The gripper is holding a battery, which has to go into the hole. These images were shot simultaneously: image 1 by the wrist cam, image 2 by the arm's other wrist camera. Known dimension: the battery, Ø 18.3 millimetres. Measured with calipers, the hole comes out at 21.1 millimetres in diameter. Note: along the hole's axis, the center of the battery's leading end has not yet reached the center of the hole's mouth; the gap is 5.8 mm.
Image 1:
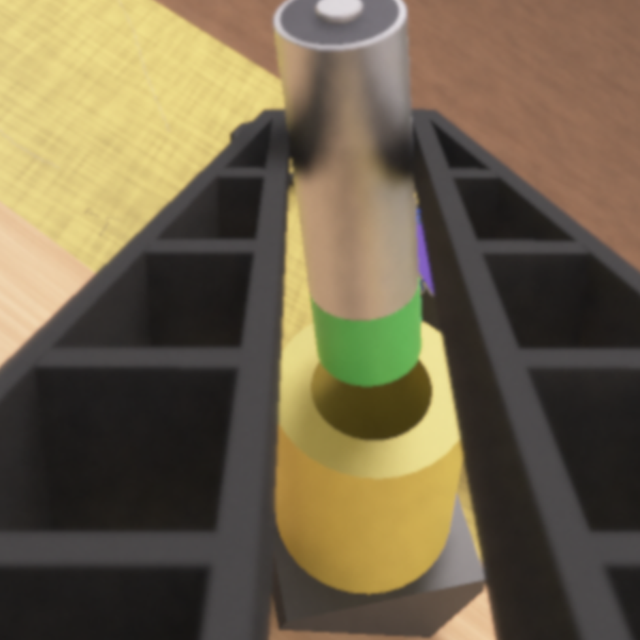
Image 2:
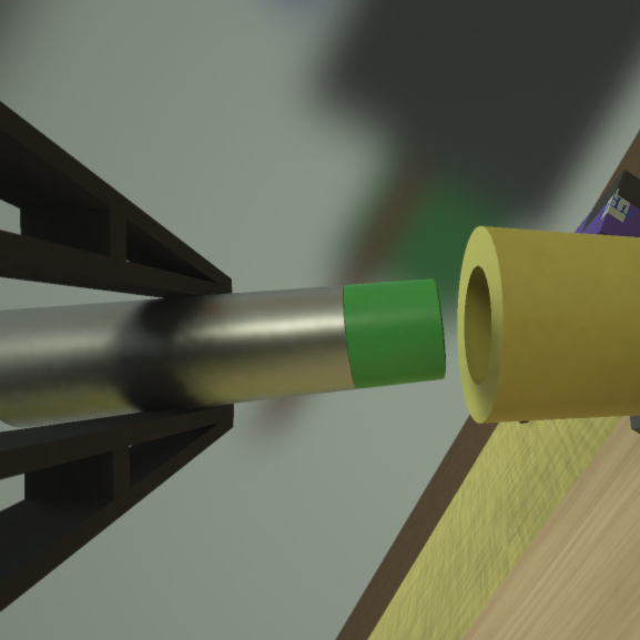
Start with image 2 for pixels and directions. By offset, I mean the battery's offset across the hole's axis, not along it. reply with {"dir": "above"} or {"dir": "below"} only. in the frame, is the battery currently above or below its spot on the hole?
{"dir": "below"}

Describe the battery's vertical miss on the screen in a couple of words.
Too far down

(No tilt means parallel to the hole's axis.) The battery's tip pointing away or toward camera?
toward

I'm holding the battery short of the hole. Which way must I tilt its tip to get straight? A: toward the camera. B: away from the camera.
B

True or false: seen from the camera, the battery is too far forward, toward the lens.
False

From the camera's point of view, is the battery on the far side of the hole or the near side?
The far side

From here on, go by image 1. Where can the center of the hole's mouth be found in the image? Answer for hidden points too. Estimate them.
(371, 387)

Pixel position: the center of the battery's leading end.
(369, 345)

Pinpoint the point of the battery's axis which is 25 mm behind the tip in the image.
(359, 235)

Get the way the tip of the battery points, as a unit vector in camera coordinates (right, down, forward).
[0.09, 0.82, 0.57]

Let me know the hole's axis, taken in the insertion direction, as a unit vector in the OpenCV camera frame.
[-0.01, 0.76, 0.65]

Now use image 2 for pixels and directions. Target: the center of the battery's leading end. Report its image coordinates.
(439, 329)

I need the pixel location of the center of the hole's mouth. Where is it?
(476, 325)

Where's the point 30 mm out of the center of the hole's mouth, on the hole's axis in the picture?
(292, 323)

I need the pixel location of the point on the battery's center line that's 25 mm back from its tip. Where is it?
(293, 343)

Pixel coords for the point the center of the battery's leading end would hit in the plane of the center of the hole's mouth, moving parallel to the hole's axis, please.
(471, 329)

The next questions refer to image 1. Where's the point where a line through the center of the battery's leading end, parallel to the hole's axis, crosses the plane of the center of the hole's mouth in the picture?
(367, 366)

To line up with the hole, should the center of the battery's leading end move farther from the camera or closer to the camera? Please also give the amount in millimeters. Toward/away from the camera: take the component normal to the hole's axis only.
4.3 mm closer

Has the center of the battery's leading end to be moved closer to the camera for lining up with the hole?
Yes
